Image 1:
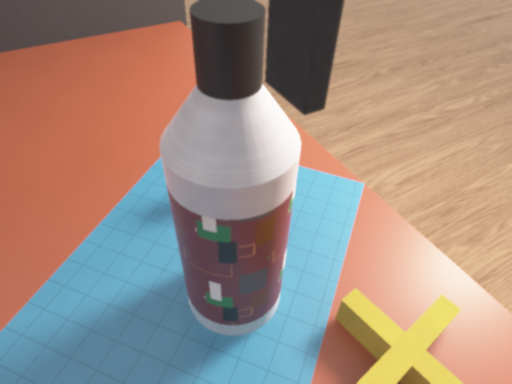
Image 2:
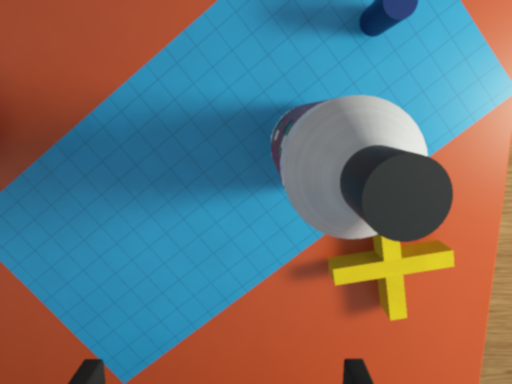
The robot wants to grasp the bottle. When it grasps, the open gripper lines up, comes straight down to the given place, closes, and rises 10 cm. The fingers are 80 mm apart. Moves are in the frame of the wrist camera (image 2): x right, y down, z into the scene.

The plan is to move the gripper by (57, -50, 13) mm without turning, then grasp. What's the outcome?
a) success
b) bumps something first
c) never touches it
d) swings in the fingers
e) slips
e

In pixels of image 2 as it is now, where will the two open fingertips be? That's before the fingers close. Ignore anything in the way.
(274, 231) and (488, 231)
